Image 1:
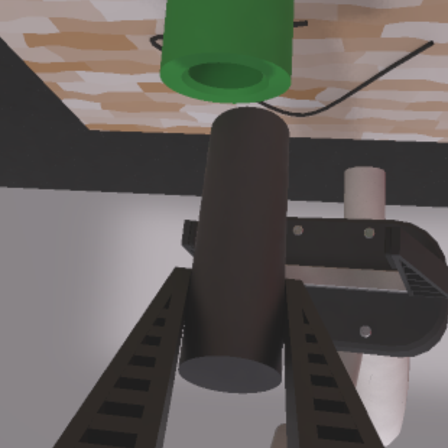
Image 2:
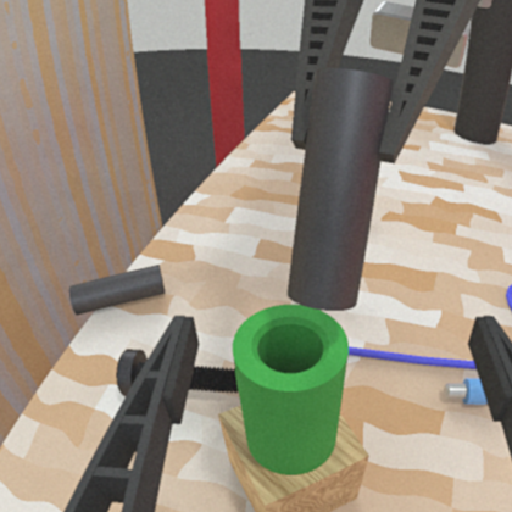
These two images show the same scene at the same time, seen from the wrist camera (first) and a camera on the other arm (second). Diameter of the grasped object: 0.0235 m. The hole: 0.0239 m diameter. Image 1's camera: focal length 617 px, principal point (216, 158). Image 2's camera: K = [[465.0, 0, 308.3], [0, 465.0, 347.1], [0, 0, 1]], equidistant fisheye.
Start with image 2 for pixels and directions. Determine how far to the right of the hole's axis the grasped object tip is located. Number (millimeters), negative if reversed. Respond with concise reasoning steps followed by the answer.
Tip at (322, 297), hole at (290, 344)
Gap along the axis ≈ 19.3 mm
Pushed straight in, it lands at (319, 337)
Its miss has a component of 29.1 px to the right
Scale that way ≈ 2.78 px/mm
Offset = 29.1 / 2.78 = 10.5 mm
Final answer: 10.5
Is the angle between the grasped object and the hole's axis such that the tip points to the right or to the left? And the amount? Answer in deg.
6° left
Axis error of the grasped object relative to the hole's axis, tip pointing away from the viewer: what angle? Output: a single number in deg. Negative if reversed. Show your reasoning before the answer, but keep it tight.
If it were straight, the grasped object would be seen about 48° from end-on
It's seen about 71° from end-on
Its back end leans 71 - 48 = 23° away from the viewer, so its tip points toward the viewer
Final answer: -23
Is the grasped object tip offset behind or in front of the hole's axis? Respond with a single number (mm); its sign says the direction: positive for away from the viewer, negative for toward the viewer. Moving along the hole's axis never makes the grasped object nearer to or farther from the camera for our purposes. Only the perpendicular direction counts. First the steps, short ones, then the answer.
Image 2: tip at (322, 297), hole at (290, 344)
Image 1: tip at (250, 133), hole at (225, 80)
Let g be the gap along the axis, d the offset away from image 2's camera, and s the offset to the right in image 2
s ≈ 10.4 mm
In image 2 it looks 15.3 mm out along the axis: 0.67 g + 0.74 d - 0.03 s = 15.3
In image 1 it looks 15.2 mm out along the axis: 0.93 g - 0.35 d - 0.13 s = 15.2
Solving: g = 19.2 mm, d = 3.7 mm
Final answer: 3.7
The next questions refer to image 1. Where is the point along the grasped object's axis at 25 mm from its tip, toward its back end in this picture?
(244, 202)
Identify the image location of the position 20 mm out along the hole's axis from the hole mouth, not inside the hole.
(221, 140)
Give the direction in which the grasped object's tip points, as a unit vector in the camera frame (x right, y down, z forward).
[0.10, -0.78, 0.62]
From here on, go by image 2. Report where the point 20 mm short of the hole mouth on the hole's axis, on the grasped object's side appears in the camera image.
(290, 302)
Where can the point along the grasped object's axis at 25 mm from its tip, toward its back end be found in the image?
(332, 224)
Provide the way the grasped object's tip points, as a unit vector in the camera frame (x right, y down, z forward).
[-0.13, 0.89, 0.43]
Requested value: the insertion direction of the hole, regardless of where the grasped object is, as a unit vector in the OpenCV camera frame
[-0.02, 0.66, 0.75]
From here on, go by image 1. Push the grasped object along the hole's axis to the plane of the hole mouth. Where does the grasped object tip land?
(253, 73)
